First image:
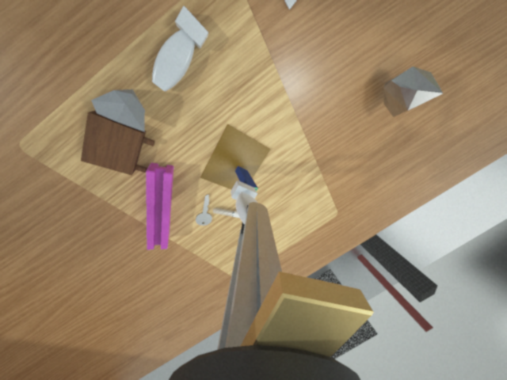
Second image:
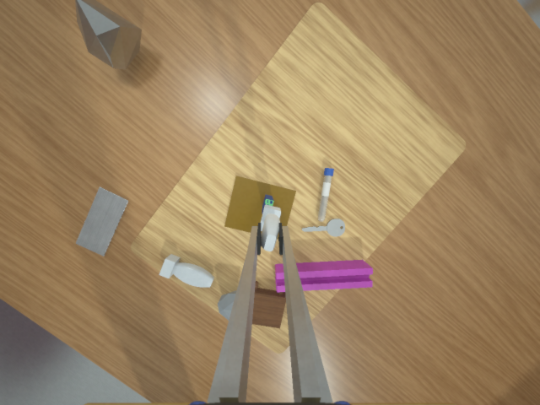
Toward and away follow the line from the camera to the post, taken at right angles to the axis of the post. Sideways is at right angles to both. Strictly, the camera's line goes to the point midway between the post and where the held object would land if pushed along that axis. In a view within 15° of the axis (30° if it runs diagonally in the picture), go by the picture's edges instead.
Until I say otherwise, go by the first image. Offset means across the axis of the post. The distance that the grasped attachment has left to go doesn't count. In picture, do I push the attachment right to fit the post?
Yes

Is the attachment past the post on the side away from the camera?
No

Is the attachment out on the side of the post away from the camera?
No

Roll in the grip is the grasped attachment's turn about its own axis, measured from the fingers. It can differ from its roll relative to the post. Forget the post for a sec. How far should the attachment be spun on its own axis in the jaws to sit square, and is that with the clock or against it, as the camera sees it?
14 degrees against the clock

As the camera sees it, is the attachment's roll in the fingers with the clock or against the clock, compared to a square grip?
with the clock

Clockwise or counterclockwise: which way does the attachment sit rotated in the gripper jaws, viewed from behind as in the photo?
Clockwise

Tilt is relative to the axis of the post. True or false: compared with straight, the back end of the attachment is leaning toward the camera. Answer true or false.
true

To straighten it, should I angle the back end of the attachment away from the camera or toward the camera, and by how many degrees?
Away from the camera, 4 degrees
